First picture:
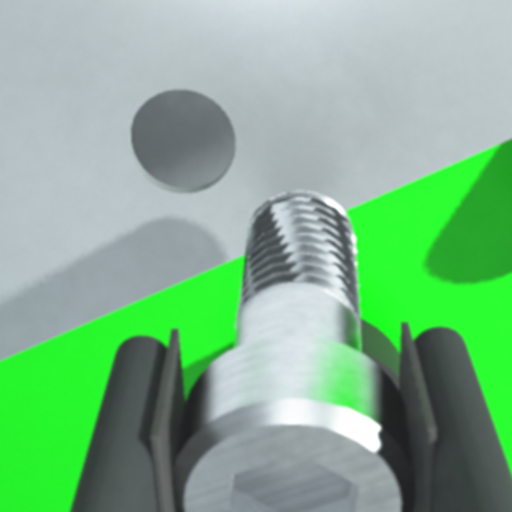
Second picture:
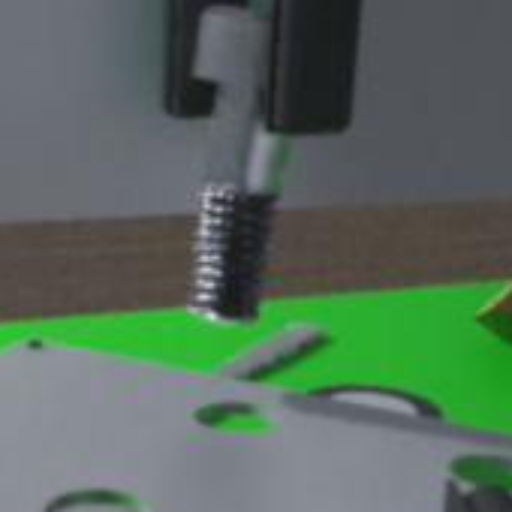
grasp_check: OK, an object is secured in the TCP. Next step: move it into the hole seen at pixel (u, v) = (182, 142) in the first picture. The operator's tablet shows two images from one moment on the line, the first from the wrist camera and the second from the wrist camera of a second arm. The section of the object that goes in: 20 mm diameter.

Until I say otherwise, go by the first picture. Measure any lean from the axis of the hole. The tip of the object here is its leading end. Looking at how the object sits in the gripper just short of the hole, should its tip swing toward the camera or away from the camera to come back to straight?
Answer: Its tip should swing 6.7° away from the camera.
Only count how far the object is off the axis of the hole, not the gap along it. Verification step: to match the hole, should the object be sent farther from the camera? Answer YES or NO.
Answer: NO
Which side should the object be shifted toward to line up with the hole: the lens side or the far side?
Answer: the lens side
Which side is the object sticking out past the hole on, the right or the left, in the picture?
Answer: right
